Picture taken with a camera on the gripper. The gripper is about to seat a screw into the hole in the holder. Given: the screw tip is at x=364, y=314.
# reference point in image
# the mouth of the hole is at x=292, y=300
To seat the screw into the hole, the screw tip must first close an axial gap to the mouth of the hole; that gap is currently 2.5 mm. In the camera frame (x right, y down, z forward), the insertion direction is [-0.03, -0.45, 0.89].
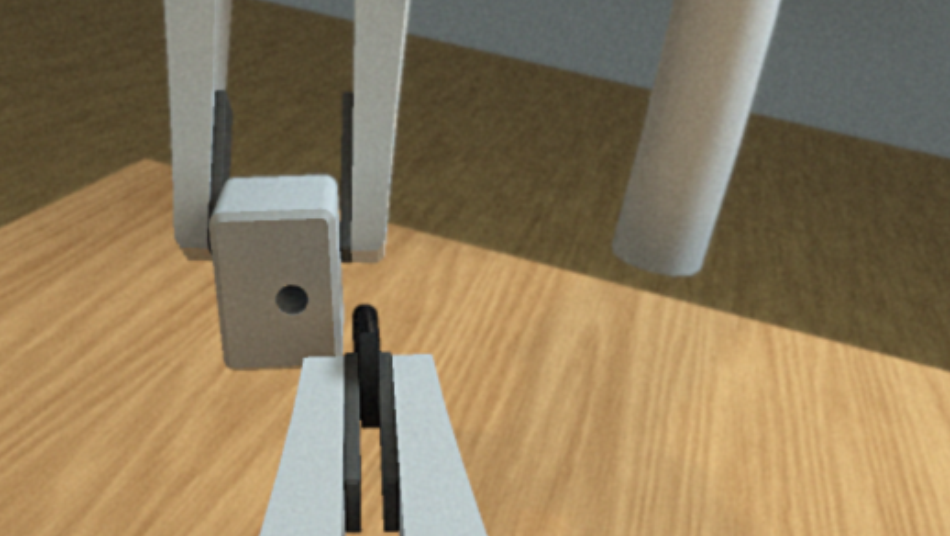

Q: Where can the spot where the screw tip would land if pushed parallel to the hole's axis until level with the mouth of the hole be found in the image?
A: x=364, y=309

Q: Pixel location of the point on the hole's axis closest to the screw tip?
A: x=291, y=305

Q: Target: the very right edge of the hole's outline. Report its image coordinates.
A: x=308, y=301

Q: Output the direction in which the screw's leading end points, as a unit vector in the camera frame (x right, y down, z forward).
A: [-0.04, -0.47, 0.88]

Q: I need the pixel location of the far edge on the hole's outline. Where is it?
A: x=291, y=315

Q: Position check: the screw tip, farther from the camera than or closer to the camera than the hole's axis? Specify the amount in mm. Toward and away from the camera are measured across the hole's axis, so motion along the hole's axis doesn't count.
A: 1.0 mm farther

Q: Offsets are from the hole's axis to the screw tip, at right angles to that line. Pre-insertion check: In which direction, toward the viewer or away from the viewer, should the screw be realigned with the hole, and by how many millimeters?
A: Toward the viewer, 1.0 mm

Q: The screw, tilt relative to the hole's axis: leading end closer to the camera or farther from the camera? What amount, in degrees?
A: 1 degree closer

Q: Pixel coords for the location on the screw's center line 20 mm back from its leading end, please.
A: x=367, y=362

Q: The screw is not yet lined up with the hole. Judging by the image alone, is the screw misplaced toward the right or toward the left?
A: Toward the right

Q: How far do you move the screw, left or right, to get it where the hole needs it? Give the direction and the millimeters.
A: 13.9 mm left
